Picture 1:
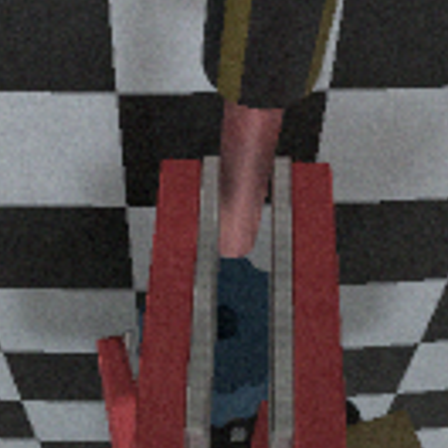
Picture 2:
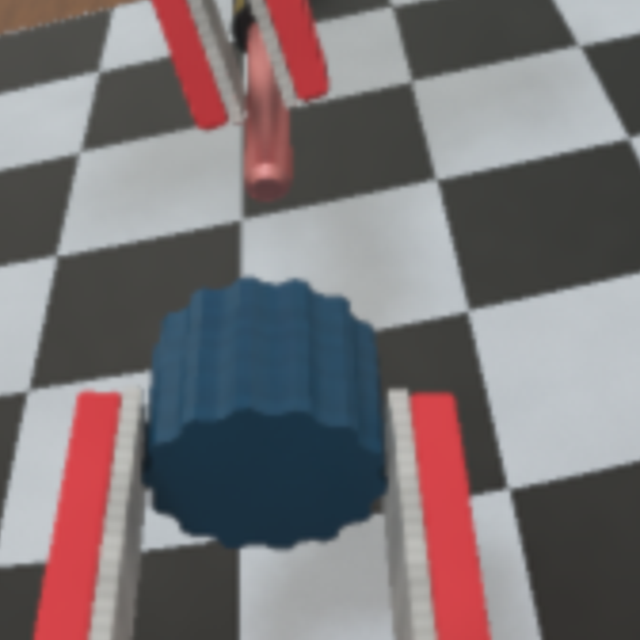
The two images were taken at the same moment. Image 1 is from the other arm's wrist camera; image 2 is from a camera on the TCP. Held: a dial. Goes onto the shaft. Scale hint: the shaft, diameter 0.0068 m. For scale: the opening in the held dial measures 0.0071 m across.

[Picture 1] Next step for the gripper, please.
It's lined up and straight, so push it straight on.
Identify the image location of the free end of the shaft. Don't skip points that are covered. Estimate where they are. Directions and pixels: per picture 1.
(232, 240)
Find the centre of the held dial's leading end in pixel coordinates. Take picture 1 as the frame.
(218, 321)
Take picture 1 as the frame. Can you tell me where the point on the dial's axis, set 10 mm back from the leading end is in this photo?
(214, 341)
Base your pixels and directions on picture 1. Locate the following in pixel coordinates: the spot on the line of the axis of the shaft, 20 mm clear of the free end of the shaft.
(222, 294)
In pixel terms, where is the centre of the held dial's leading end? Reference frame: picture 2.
(266, 356)
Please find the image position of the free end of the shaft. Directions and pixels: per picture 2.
(267, 188)
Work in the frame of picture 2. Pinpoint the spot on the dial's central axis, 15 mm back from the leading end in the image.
(264, 454)
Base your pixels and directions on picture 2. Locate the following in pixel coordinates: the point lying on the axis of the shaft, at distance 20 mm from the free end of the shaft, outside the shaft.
(266, 286)
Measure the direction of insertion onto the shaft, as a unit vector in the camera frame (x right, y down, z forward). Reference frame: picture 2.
[0.02, -0.58, 0.81]
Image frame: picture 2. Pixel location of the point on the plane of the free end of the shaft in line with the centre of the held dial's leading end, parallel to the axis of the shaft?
(267, 188)
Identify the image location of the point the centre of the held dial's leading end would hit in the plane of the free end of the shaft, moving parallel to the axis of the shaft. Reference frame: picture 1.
(232, 240)
